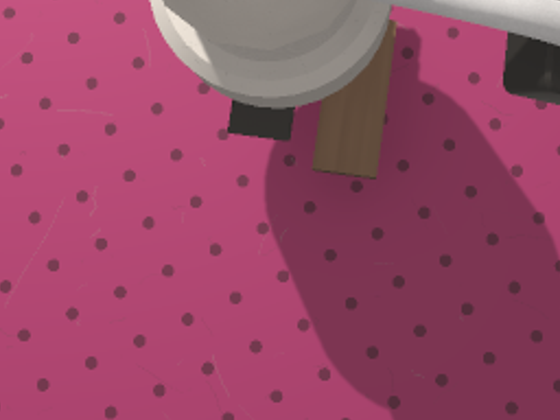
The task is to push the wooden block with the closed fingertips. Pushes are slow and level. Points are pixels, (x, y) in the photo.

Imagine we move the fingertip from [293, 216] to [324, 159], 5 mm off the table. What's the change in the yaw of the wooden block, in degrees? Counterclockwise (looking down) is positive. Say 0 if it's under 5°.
0
